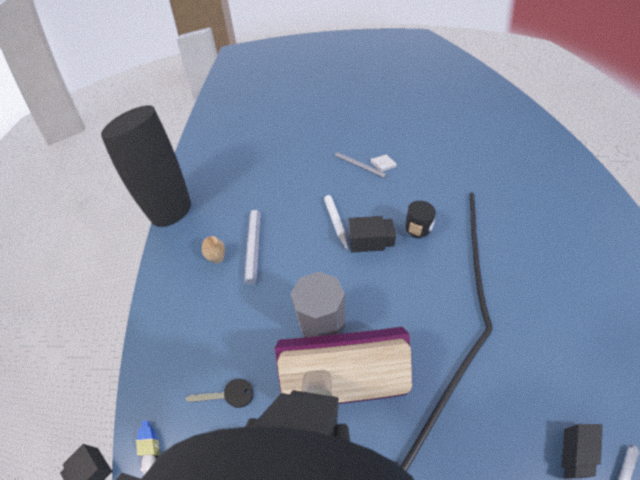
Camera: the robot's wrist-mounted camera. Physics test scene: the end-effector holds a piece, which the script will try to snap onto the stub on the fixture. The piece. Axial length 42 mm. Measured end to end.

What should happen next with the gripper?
Swing the piece's back end 15° right, pivoting on its leading end. Roll it 8° counterclockwise, as seen from its back end. Move the piece 1 mm right and 5 mm away from the camera. Then push it straight on.
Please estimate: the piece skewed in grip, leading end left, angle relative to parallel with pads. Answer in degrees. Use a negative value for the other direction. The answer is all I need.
-15
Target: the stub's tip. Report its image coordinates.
(316, 398)
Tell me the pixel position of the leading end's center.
(314, 407)
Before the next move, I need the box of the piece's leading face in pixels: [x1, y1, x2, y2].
[291, 389, 339, 424]
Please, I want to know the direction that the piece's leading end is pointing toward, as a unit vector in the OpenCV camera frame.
[0.27, -0.02, 0.96]
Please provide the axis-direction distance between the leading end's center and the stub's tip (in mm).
20
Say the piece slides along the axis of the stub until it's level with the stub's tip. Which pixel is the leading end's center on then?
(315, 390)
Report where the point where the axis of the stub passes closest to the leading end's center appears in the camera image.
(315, 416)
